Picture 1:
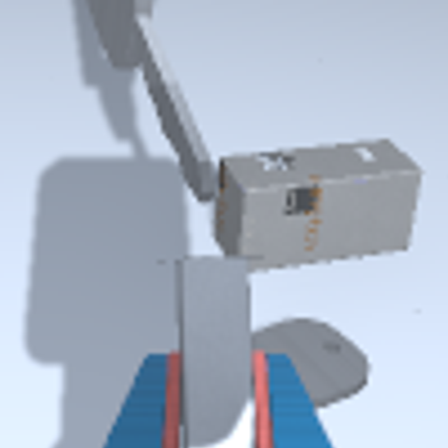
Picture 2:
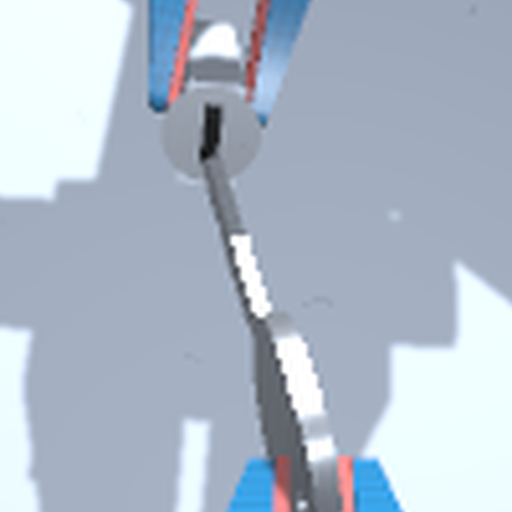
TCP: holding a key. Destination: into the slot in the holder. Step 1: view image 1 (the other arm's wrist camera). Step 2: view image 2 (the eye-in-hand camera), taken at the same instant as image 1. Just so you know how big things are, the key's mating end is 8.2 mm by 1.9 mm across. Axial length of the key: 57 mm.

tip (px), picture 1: [207, 197]
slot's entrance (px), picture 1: [210, 258]
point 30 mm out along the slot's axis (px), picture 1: [201, 33]
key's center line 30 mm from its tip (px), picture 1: [140, 38]
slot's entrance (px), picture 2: [211, 134]
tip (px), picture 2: [209, 163]
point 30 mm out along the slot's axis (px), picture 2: [216, 193]
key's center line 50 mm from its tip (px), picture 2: [309, 487]
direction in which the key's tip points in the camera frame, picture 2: [-0.29, -0.71, 0.65]
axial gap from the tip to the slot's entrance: 8 mm
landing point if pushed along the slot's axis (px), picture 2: [208, 148]
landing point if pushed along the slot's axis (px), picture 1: [210, 258]
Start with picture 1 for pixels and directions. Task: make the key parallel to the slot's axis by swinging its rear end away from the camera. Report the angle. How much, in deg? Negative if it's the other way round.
-31
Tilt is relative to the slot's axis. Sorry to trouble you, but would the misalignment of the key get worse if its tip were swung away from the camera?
No
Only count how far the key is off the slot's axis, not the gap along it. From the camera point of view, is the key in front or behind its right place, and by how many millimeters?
Behind, 2 mm
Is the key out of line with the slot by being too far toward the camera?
No
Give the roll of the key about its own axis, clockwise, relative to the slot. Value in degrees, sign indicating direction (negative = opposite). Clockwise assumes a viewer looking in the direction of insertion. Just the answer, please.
-11
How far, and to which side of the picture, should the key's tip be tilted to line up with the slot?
18° to the left
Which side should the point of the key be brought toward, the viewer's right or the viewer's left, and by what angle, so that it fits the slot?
The viewer's left, 18°
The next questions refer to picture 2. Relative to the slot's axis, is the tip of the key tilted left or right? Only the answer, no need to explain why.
left
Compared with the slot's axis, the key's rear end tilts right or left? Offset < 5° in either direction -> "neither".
right
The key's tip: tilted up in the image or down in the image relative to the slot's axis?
up
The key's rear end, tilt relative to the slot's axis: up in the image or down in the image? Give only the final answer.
down
